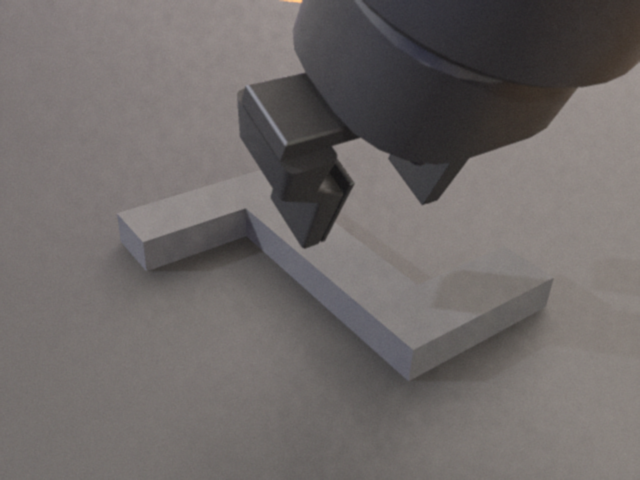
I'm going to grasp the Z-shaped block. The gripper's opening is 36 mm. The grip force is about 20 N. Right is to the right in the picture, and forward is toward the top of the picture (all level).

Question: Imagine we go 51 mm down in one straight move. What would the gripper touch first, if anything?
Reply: The table
